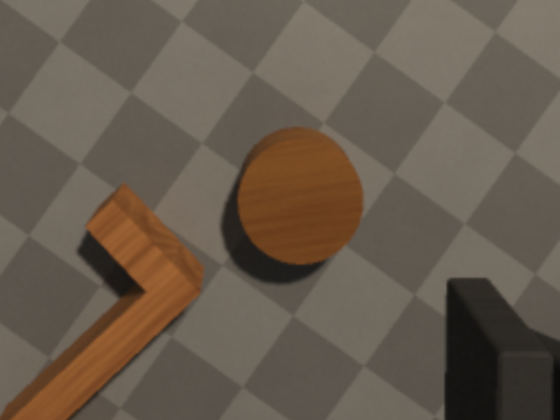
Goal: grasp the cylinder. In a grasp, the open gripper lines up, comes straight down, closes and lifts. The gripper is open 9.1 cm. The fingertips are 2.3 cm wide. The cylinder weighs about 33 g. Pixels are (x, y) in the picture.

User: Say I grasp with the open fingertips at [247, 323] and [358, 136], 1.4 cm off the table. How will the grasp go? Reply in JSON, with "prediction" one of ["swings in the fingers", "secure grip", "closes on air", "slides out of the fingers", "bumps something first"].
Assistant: {"prediction": "secure grip"}
